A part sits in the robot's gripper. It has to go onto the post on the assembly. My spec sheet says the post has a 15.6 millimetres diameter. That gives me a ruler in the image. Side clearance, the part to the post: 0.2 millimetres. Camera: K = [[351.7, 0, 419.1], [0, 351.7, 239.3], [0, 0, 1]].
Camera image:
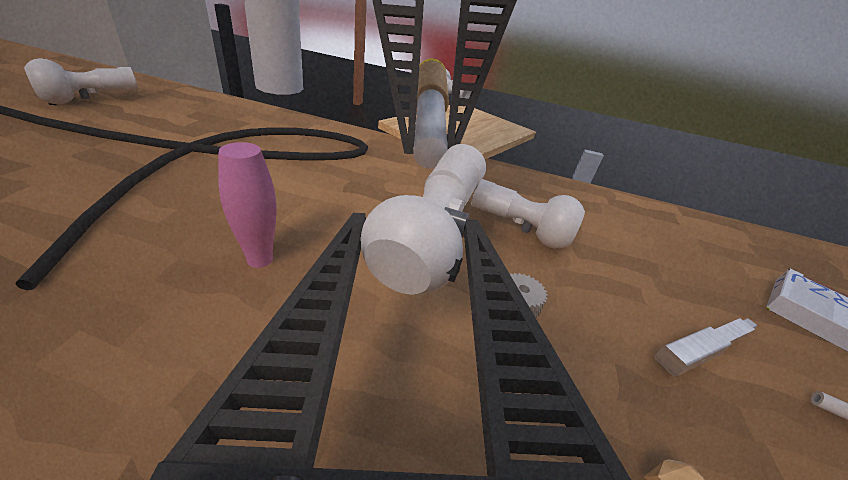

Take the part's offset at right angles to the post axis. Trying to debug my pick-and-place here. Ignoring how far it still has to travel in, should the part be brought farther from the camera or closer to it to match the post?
Closer

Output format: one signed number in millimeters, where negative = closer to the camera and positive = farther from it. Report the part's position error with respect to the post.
5.0

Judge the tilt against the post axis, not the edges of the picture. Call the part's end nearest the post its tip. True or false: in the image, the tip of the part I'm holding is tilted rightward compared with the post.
True

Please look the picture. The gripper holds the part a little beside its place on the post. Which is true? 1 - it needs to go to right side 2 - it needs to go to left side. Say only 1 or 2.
2

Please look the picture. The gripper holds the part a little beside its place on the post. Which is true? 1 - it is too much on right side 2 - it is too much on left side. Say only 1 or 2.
1
